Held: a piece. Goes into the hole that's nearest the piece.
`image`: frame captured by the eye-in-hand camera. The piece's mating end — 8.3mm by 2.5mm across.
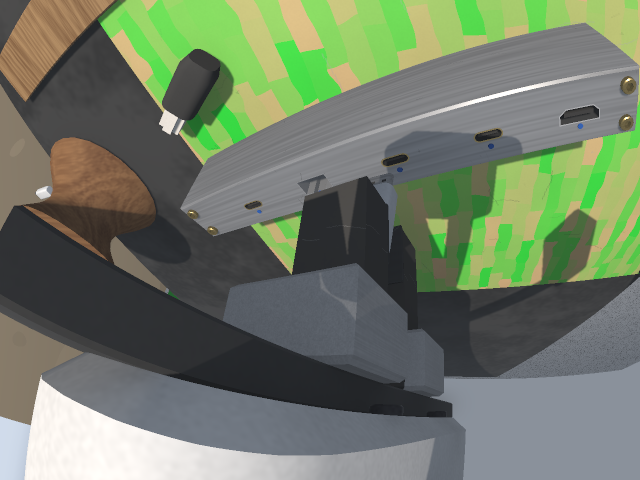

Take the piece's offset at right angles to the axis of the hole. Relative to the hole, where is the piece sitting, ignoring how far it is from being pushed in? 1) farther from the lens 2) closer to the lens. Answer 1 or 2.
2
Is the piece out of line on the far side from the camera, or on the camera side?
On the camera side, 2.7 mm.
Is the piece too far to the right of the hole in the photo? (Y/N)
N
